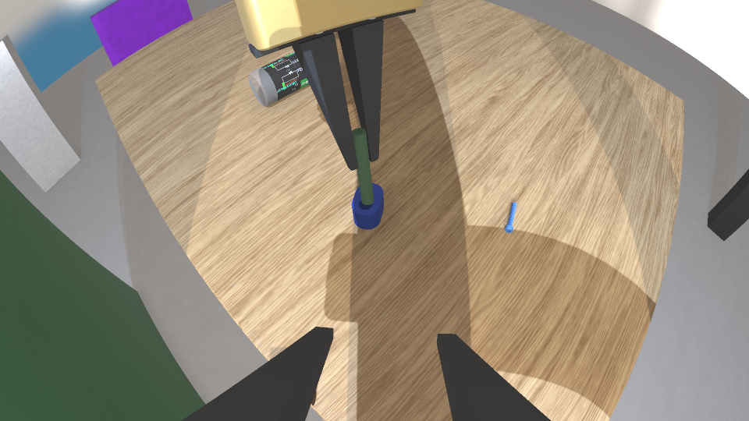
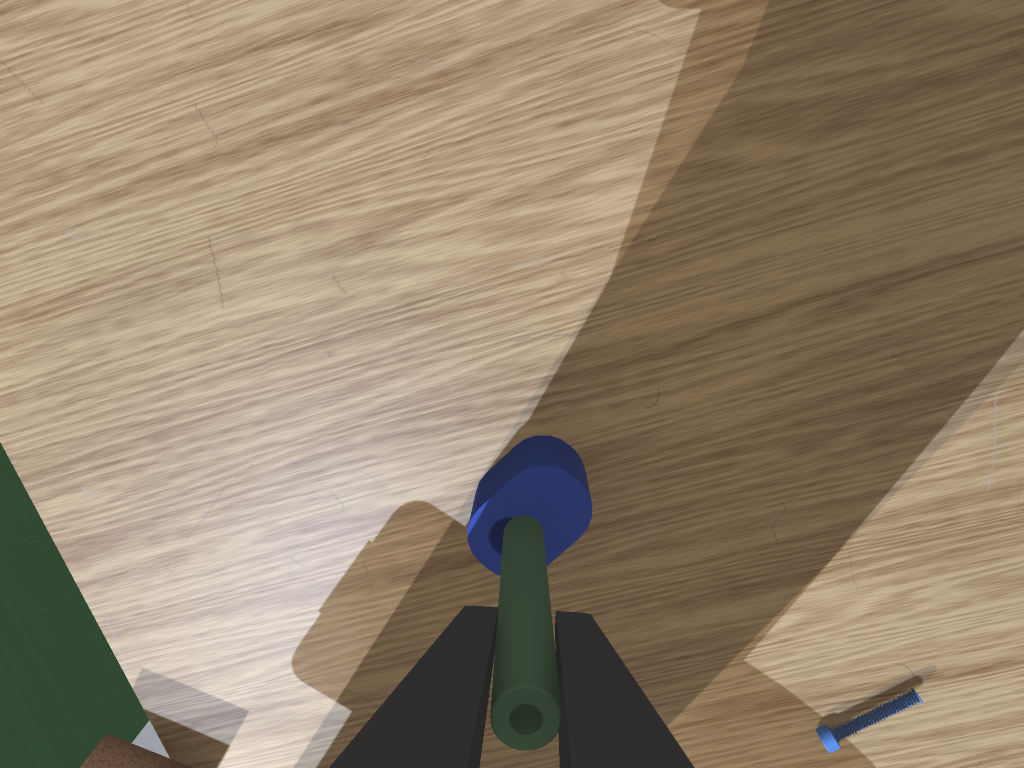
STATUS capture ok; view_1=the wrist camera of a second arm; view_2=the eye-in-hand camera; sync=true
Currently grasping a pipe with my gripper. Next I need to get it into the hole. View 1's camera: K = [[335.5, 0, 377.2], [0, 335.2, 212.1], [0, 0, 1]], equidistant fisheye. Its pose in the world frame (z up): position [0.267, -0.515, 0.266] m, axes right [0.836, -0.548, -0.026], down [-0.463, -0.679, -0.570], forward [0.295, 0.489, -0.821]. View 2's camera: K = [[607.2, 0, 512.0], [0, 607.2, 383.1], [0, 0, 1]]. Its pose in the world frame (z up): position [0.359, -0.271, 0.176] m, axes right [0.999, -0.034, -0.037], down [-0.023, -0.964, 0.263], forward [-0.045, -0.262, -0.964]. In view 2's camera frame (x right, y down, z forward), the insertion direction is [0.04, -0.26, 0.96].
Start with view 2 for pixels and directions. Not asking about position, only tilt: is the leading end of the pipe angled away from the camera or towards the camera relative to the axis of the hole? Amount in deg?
away, 8°
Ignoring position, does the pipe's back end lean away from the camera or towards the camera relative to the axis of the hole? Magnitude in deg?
towards, 8°
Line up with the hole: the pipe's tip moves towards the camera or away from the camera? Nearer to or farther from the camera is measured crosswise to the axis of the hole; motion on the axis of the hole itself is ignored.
away
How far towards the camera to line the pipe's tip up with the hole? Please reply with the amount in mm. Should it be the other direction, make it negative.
-2
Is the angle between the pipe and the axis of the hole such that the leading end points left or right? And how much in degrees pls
left, 1°
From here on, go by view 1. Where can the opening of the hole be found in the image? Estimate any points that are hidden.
(365, 204)
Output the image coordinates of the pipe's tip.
(367, 200)
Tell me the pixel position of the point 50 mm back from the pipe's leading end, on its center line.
(361, 157)
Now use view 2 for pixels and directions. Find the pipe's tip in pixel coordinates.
(523, 534)
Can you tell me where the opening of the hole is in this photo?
(510, 537)
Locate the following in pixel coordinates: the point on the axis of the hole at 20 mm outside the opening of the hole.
(507, 578)
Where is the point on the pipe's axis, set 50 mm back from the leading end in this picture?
(524, 632)
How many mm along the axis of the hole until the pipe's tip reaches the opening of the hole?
1 mm
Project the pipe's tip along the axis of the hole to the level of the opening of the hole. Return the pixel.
(523, 533)
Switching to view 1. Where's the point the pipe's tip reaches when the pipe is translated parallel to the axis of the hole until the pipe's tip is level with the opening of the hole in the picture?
(367, 201)
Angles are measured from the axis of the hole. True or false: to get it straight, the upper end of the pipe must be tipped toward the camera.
True
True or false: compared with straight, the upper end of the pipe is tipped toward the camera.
False
